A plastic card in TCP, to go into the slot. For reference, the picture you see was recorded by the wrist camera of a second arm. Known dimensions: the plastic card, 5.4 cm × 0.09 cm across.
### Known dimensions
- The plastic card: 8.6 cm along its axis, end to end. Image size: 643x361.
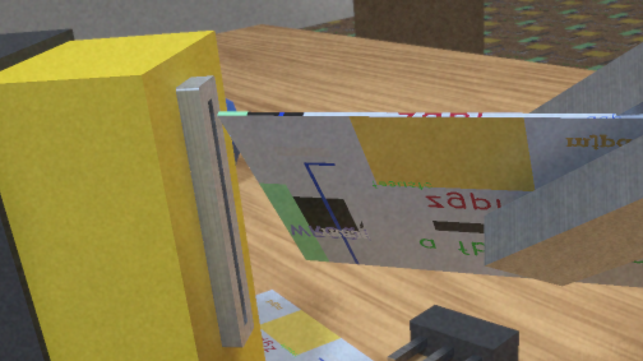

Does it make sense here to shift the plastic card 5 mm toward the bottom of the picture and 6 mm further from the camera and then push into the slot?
Not yet. Tilt the plastic card's back end 3.9° toward the top of the picture and 11.0° further from the camera, pivoting on its tip. Roll it 34.1° clockwise, as seen from its back end. Then make that move, and slide it straight in.
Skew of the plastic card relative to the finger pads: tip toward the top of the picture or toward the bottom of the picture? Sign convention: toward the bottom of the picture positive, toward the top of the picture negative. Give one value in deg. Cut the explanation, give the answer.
-9.5
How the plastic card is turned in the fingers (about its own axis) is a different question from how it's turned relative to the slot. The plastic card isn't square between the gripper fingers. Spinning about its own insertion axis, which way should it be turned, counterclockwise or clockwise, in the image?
counterclockwise
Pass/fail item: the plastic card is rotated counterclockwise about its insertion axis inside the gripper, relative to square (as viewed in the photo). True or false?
False
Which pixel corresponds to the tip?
(266, 194)
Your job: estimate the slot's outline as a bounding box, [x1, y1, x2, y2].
[207, 98, 247, 326]
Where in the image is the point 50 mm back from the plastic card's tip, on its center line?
(488, 205)
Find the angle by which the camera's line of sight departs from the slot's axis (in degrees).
70.8°
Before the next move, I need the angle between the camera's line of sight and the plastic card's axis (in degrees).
62.3°
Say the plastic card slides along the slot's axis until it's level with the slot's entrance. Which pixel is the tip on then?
(219, 196)
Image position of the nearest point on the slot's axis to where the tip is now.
(275, 218)
